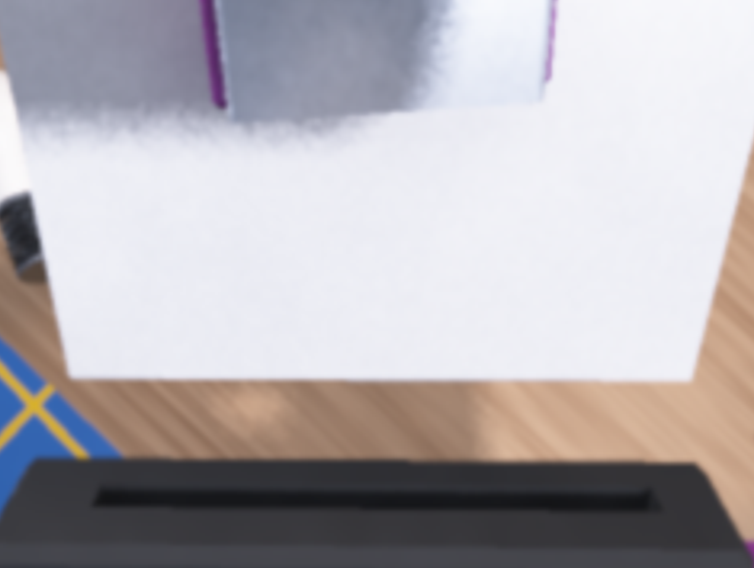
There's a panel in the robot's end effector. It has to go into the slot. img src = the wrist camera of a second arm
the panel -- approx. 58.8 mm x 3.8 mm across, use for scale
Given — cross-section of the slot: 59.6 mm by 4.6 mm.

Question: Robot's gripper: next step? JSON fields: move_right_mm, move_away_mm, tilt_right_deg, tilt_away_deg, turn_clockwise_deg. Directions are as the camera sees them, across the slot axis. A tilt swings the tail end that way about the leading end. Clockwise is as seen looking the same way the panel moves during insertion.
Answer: {"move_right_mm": 0.0, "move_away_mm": -0.4, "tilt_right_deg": 0, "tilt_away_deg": 0, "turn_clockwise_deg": 0}
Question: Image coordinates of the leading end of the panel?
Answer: (377, 371)
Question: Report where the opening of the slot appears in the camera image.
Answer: (374, 497)
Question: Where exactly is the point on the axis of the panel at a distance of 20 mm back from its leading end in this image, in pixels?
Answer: (381, 151)
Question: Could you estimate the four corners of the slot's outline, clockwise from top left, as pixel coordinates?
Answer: (101, 482), (652, 487), (663, 512), (90, 507)
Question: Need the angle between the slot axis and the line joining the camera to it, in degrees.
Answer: 56°
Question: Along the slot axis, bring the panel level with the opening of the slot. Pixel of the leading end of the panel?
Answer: (374, 495)
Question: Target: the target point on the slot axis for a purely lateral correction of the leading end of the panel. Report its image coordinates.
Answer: (376, 373)
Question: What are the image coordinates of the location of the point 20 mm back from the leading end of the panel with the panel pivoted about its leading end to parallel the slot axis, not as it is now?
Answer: (381, 151)
